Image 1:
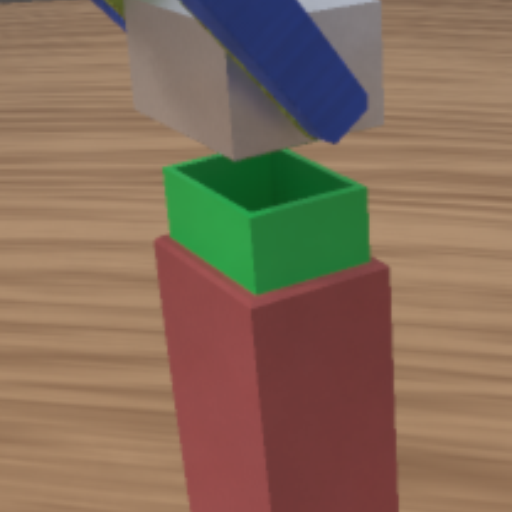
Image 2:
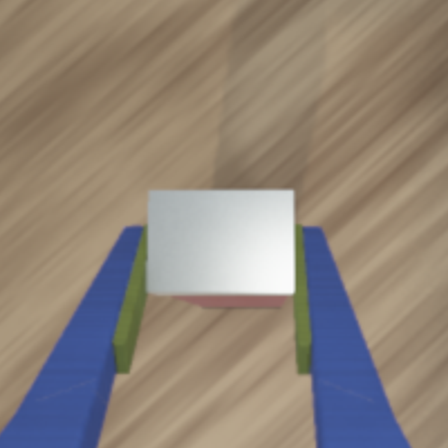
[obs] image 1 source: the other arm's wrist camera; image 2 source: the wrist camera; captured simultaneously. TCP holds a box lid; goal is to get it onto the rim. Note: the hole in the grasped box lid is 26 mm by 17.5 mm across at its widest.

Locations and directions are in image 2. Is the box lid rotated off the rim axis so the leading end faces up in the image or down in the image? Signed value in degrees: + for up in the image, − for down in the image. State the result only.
0
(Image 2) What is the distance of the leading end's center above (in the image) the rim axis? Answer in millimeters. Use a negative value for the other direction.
0
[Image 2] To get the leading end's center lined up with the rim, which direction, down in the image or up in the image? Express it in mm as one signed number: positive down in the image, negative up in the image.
0
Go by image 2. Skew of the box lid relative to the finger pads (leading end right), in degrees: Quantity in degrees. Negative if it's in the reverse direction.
0
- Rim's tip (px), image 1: [260, 176]
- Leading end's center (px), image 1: [253, 117]
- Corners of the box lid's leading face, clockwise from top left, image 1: [134, 111], [269, 80], [384, 127], [233, 162]
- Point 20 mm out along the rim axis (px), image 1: [250, 21]
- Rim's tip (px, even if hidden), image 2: [227, 251]
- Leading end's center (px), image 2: [224, 249]
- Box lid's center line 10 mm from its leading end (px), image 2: [221, 244]
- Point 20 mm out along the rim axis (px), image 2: [222, 241]
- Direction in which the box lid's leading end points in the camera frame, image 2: [0.00, 0.11, 0.99]
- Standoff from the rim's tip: 8 mm
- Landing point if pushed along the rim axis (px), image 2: [226, 252]
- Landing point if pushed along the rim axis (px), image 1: [257, 176]
